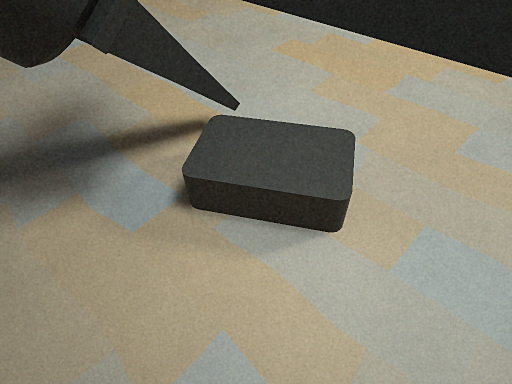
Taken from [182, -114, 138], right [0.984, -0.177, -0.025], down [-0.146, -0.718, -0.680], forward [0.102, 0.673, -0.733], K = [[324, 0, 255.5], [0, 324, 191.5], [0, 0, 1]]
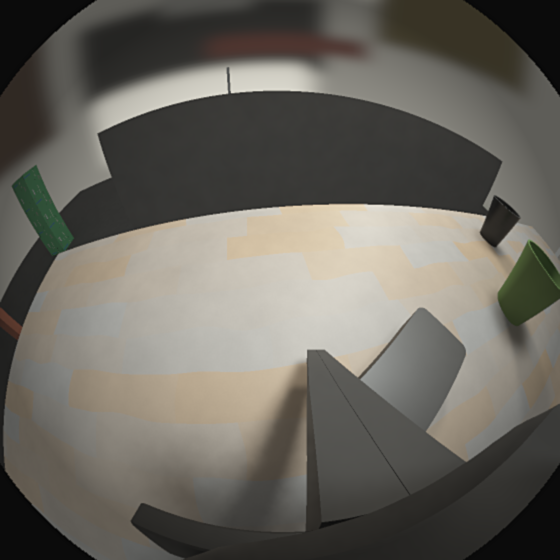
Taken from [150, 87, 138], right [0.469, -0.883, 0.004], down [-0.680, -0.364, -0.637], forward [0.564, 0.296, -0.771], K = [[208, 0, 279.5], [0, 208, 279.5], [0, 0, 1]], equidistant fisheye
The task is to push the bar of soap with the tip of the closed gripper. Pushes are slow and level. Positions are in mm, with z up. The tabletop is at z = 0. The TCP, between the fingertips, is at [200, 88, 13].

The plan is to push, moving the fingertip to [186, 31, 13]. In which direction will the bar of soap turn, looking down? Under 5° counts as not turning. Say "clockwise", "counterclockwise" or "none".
counterclockwise

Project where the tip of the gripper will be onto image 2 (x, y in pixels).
[387, 404]

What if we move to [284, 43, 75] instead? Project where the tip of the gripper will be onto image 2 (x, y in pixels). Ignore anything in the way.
[431, 229]
